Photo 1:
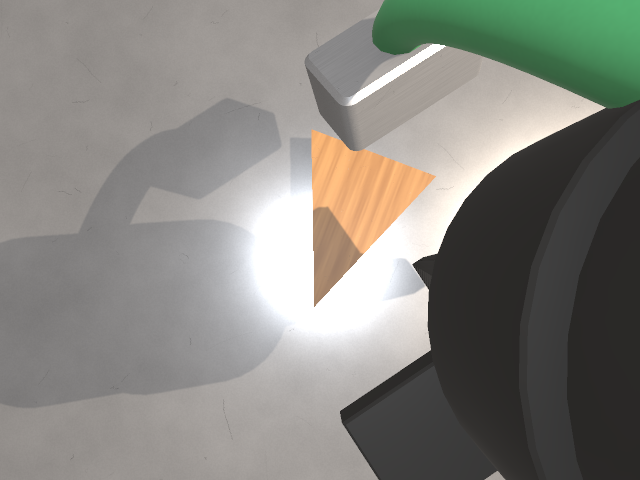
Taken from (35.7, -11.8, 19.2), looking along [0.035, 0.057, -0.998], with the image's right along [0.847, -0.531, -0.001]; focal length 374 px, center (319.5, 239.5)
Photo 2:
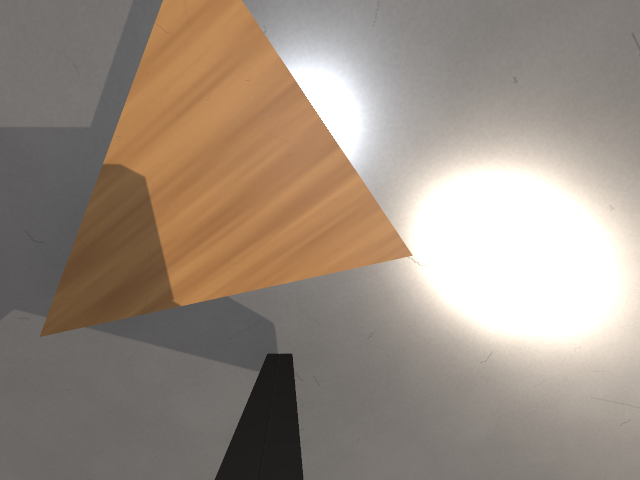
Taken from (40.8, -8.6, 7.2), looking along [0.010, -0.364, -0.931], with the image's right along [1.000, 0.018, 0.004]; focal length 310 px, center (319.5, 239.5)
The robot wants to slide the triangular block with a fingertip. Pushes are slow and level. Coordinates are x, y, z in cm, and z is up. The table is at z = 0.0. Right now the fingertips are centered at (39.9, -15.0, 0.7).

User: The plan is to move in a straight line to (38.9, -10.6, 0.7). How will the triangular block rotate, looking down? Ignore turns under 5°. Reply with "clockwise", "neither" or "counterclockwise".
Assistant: neither
